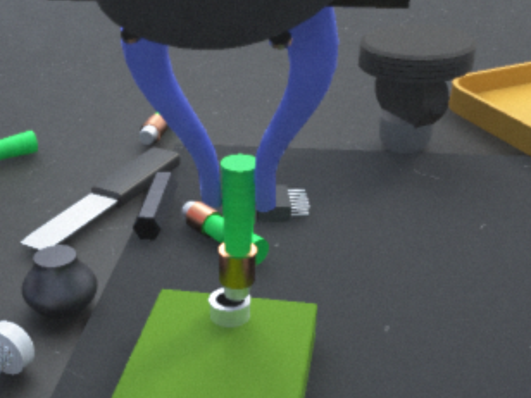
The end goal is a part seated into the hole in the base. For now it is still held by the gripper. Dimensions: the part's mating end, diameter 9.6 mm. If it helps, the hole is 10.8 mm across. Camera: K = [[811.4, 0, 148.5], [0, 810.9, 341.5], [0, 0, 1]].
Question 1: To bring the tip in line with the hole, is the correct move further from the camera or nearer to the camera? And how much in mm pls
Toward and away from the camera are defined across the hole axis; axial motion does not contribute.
0 mm
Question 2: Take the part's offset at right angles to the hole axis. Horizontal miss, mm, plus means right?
2 mm
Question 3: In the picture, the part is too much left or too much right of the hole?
Too much right
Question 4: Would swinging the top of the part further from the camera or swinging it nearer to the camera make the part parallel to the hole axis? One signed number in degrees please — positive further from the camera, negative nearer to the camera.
0
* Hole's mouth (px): [229, 299]
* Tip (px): [236, 294]
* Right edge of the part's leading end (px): [248, 294]
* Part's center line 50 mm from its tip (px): [240, 164]
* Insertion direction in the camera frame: [0.06, 0.80, 0.60]
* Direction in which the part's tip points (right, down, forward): [0.04, 0.79, 0.61]
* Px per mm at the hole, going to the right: 2.8
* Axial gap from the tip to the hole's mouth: 2 mm
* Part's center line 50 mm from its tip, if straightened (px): [237, 163]
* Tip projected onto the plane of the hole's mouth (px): [236, 299]
